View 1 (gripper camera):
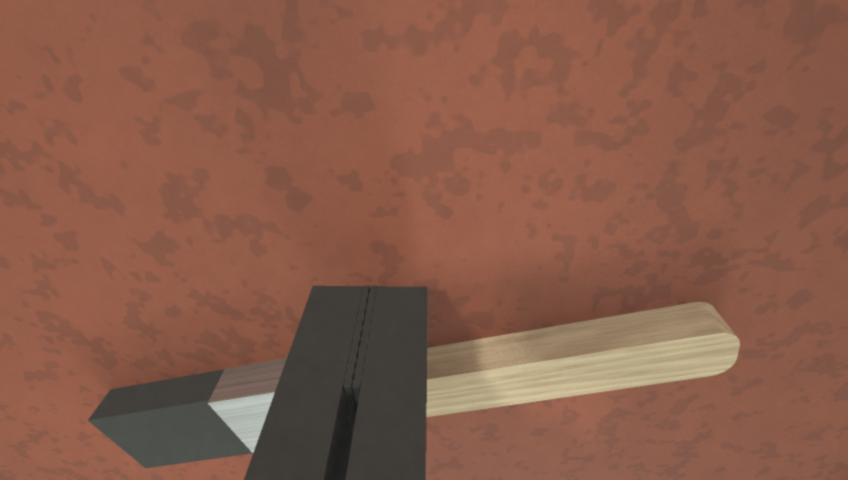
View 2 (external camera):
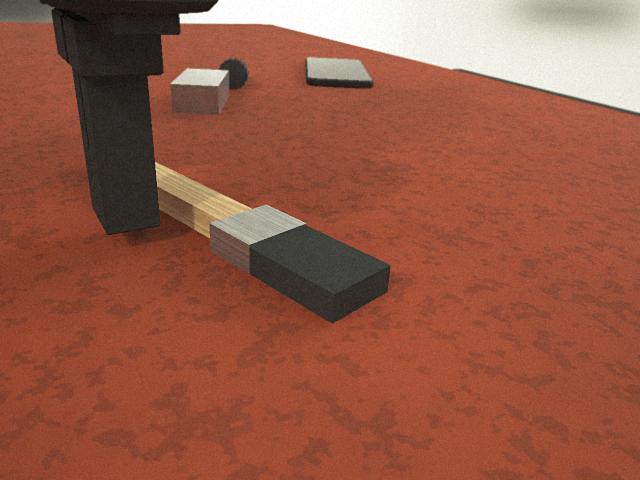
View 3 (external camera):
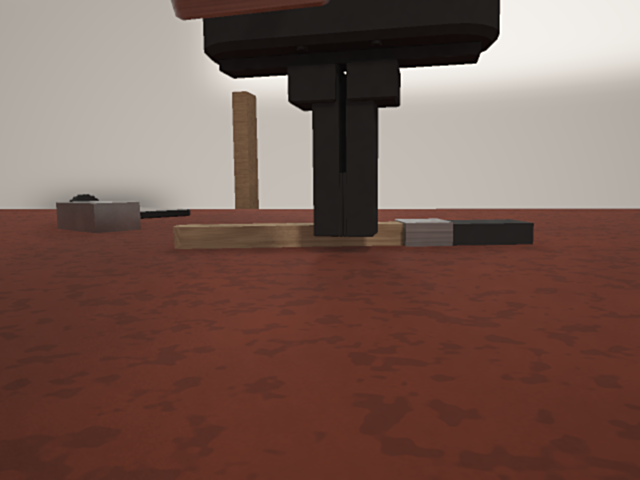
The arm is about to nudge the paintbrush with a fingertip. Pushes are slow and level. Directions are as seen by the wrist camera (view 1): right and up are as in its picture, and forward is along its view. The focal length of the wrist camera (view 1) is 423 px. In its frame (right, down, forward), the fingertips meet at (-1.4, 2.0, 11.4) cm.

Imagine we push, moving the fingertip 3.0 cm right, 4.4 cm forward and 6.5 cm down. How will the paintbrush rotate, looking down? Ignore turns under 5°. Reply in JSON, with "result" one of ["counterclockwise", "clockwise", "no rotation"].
{"result": "clockwise"}

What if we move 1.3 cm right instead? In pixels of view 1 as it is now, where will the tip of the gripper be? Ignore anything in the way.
(422, 315)
